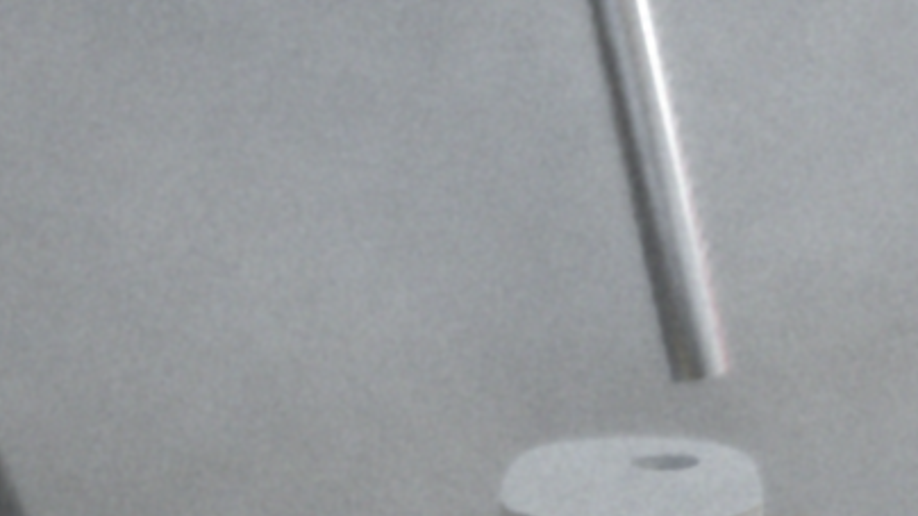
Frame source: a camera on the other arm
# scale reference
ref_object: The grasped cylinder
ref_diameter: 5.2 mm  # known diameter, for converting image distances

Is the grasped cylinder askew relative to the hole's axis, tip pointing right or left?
Right

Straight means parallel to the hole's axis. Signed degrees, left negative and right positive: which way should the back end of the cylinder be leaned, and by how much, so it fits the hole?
+13°

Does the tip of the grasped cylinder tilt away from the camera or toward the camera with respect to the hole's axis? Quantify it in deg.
Toward, 1°

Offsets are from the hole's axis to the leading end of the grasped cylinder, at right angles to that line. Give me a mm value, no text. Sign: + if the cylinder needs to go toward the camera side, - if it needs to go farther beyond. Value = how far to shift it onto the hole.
-2
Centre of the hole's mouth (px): x=664, y=461
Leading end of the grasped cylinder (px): x=702, y=374
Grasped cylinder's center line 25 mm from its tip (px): x=625, y=28
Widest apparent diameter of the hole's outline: 67 px
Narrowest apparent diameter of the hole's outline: 17 px
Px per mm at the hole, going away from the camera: 3.1
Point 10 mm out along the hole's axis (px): x=664, y=337
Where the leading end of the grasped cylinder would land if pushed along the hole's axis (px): x=701, y=468
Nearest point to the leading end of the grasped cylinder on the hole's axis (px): x=664, y=368
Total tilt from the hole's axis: 13°
